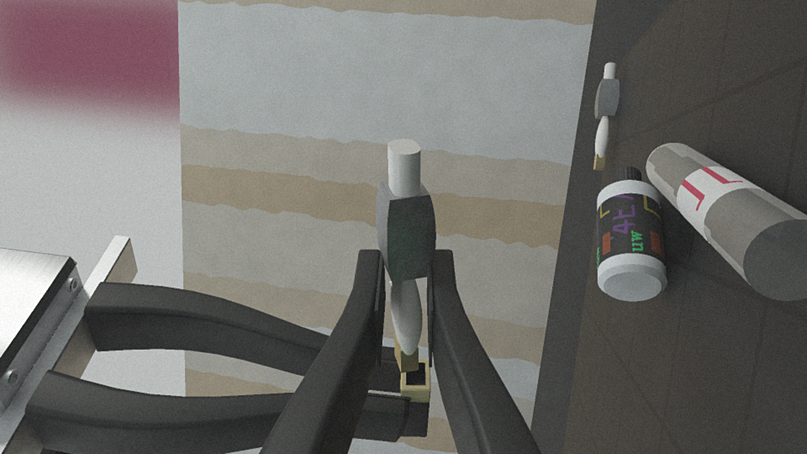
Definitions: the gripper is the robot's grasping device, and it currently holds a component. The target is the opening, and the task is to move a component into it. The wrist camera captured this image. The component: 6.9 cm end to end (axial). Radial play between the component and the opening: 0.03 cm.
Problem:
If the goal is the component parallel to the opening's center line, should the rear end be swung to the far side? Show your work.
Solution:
Tip at [406, 362]
50 mm back along its center line: [404, 218]
If it were straight, that would be at [409, 241]
The difference has a component of 25.8 px to the far side
At about 2.73 px/mm, that's 25.8 / 2.73 = 9.5 mm
Its rear end leans asin(9.5 / 50) = 11° that way, so its tip points to the near side
Answer: No

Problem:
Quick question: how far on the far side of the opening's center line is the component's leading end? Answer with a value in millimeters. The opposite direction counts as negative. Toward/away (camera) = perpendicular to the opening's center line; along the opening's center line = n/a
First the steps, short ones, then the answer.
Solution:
Tip at [406, 362], opening at [415, 373]
Gap along the axis ≈ 10.7 mm
Pushed straight in, it lands at [406, 382]
Its miss has a component of 9.3 px to the near side
Scale that way ≈ 2.78 px/mm
Offset = 9.3 / 2.78 = 3.3 mm
Answer: -3.3

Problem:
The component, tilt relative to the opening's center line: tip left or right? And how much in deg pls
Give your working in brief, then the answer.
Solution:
Tip at [406, 362]
50 mm back along its center line: [404, 218]
If it were straight, that would be at [409, 241]
The difference has a component of 6.4 px left
At about 4.08 px/mm, that's 6.4 / 4.08 = 1.6 mm
Its rear end leans asin(1.6 / 50) = 2° that way, so its tip points right
Answer: 2° right

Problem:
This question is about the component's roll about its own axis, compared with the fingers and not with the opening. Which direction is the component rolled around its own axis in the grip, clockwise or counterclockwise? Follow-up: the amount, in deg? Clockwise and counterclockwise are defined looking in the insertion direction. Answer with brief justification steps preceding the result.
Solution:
Across its tip, its midline runs from [397, 364] to [415, 361]
Square in the fingers, that would run from [397, 362] to [415, 363]
So it's rolled about 16° counterclockwise
Answer: 16° counterclockwise

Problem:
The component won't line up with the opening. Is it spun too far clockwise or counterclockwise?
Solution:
It's spun 16° too far counterclockwise.

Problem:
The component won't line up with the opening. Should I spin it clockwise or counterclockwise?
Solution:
Spin it 16° clockwise.

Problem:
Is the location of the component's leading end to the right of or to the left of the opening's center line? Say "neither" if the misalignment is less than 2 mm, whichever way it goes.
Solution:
Left

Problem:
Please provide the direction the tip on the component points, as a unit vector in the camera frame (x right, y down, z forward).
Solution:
[0.01, 0.86, 0.51]

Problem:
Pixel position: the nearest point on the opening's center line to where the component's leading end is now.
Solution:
[416, 353]
